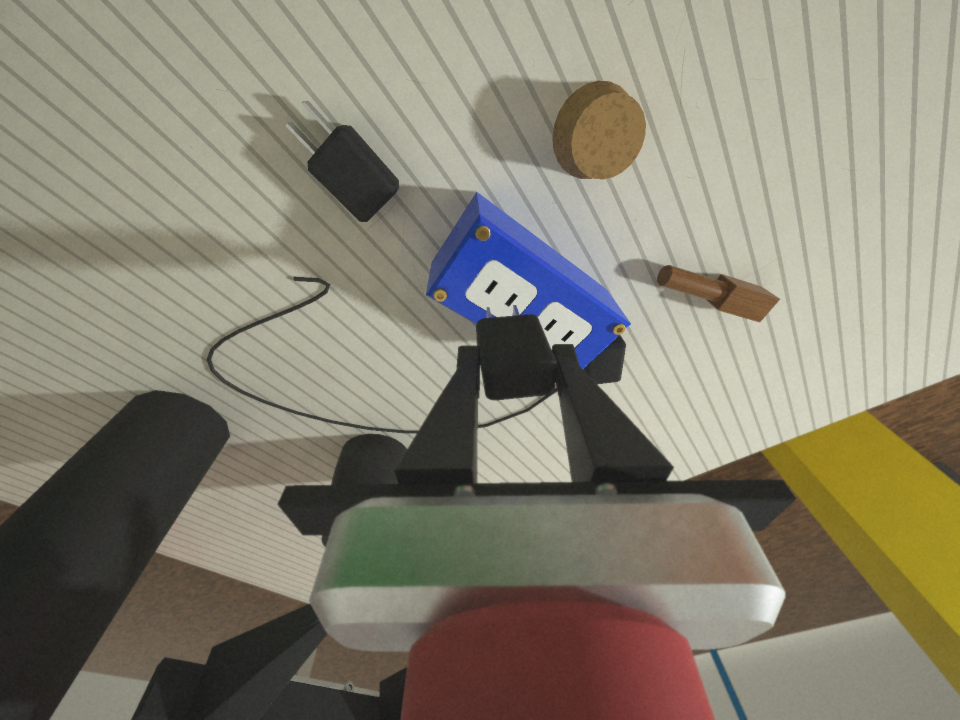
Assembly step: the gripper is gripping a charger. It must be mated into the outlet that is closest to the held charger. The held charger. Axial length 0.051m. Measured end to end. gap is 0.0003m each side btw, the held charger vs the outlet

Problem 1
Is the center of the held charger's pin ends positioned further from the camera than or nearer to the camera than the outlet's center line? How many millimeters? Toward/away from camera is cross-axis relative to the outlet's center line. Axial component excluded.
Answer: further, 1 mm
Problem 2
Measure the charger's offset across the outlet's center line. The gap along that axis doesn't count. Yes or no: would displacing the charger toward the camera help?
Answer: Yes
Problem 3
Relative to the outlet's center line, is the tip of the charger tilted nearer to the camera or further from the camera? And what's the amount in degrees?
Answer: nearer, 4°
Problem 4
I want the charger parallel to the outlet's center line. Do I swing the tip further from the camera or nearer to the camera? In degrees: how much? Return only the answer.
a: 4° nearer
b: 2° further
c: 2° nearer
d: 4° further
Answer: d
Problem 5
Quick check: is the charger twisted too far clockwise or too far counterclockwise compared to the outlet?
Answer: counterclockwise
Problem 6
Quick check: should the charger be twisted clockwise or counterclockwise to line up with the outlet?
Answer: clockwise
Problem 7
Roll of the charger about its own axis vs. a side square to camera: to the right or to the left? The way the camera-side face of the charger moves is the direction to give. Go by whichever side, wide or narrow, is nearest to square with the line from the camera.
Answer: right
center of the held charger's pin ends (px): [501, 311]
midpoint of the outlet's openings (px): [501, 293]
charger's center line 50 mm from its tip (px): [521, 383]
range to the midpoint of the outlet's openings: 18.8 cm
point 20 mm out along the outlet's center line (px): [505, 313]
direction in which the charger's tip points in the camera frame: [-0.12, -0.65, 0.75]
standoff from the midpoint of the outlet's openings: 16 mm
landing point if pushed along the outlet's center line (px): [498, 295]
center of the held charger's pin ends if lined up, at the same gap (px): [504, 309]
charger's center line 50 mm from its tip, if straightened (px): [512, 378]
